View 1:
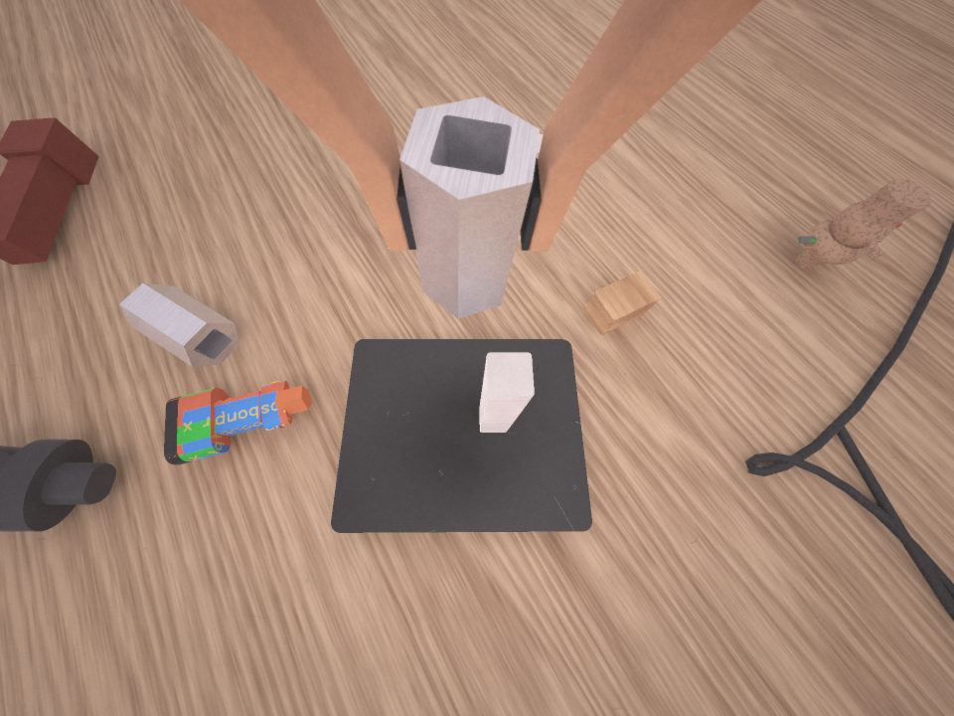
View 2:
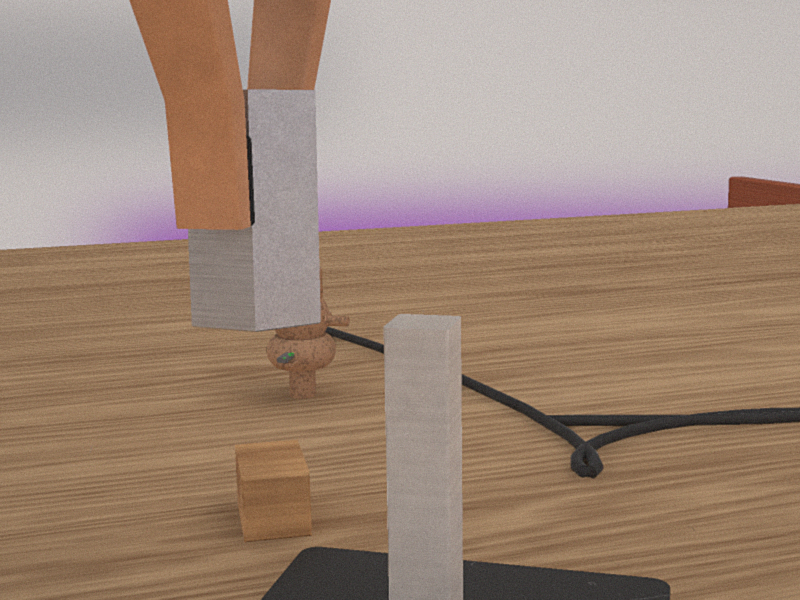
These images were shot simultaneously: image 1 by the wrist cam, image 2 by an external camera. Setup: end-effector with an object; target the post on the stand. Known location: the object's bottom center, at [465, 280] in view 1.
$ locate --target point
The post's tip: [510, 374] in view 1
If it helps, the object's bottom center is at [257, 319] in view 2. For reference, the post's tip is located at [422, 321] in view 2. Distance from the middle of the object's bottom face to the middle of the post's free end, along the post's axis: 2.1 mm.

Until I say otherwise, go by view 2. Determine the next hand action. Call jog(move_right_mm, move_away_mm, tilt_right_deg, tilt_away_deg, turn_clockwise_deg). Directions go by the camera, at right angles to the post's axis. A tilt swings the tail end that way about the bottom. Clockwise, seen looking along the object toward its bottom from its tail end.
jog(31.4, 2.8, 0, -2, -10)
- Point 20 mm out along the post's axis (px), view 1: [520, 345]
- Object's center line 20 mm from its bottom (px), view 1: [468, 232]
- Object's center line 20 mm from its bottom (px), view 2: [254, 213]
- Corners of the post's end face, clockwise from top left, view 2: [382, 327], [399, 313], [461, 316], [448, 330]
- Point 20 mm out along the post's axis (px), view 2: [421, 218]
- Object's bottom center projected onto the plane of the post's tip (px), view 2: [258, 329]
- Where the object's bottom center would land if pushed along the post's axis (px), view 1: [466, 284]
